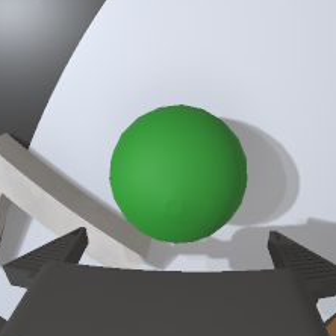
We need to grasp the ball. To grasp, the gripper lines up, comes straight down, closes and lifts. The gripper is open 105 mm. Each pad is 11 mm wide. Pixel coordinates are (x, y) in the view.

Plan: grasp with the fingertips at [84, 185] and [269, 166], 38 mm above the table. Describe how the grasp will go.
It's held firmly, and lifts cleanly.
